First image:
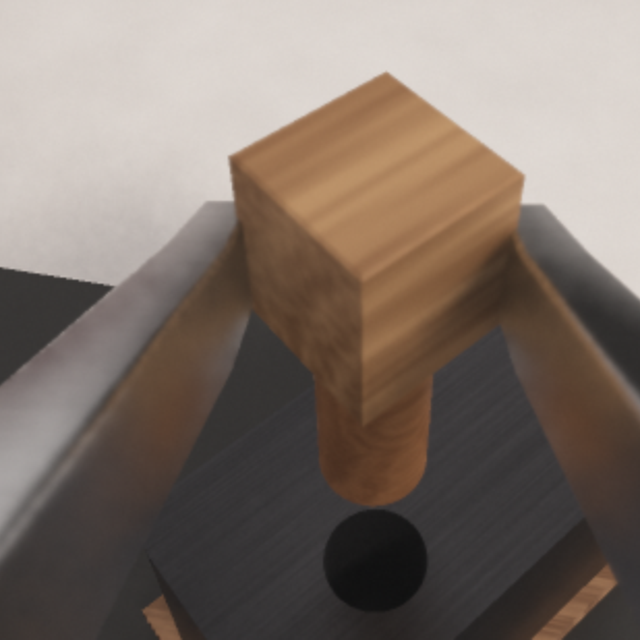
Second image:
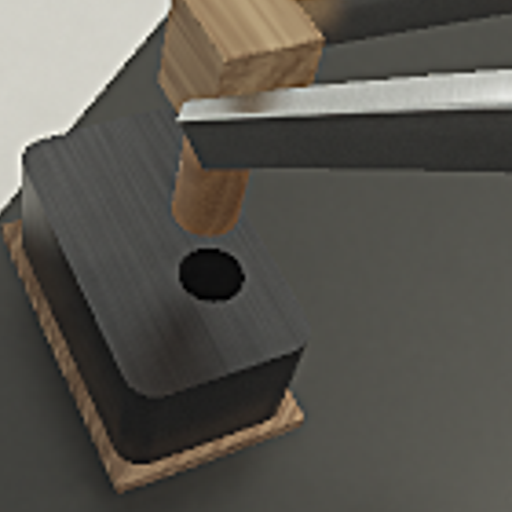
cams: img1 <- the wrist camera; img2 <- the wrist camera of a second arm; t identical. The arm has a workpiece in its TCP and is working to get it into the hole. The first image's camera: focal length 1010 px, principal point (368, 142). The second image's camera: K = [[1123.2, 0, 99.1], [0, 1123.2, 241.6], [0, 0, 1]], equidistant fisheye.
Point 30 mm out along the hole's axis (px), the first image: (370, 471)
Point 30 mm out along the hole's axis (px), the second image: (228, 205)
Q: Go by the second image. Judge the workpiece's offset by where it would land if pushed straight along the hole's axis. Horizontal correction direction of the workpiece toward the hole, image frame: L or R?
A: R
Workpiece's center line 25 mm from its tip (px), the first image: (373, 372)
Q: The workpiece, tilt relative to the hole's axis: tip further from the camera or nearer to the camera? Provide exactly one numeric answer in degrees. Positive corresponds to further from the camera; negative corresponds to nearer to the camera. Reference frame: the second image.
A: -2
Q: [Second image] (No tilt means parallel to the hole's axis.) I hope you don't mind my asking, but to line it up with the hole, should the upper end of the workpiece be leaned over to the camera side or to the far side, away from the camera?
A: Camera side
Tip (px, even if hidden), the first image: (372, 461)
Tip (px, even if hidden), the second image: (204, 215)
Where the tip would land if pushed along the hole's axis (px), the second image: (192, 268)
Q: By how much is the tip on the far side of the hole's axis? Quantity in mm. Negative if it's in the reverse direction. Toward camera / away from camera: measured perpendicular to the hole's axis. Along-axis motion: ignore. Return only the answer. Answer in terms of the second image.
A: 1
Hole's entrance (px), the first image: (375, 558)
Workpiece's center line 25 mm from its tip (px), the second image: (219, 147)
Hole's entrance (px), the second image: (211, 274)
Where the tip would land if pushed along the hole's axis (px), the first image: (376, 529)
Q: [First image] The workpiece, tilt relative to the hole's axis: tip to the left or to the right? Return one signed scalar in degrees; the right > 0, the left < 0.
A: -2
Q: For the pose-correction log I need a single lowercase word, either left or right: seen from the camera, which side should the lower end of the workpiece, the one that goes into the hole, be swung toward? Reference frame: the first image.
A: right
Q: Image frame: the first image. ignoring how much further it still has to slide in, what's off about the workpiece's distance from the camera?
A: it's too far
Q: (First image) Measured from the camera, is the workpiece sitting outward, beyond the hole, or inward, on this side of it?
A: Outward
